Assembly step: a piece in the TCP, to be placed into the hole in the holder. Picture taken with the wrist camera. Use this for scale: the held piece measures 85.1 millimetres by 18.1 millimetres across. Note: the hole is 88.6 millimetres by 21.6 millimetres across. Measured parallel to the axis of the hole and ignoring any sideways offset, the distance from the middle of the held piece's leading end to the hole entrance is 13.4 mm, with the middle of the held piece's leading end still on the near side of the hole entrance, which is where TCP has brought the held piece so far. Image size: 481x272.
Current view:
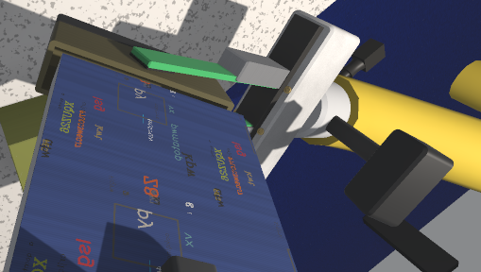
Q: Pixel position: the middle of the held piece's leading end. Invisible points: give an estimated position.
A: (149, 99)
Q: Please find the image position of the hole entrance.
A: (137, 97)
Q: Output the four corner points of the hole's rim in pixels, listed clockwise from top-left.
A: (55, 46), (228, 106), (208, 141), (40, 88)
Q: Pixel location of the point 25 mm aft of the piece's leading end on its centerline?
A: (151, 138)
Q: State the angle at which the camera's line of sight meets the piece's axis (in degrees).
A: 38
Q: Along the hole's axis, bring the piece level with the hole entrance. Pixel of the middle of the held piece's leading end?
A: (145, 87)
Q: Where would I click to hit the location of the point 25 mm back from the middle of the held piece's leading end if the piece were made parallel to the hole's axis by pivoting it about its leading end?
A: (157, 128)
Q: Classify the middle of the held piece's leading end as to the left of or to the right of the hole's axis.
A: Right
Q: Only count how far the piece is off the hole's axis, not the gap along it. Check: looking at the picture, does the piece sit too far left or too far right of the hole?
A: Too far right
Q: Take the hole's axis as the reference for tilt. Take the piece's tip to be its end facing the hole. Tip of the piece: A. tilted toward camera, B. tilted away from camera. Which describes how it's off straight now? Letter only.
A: A
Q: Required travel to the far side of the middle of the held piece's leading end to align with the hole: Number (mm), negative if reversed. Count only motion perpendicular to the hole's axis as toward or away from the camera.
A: 4.2
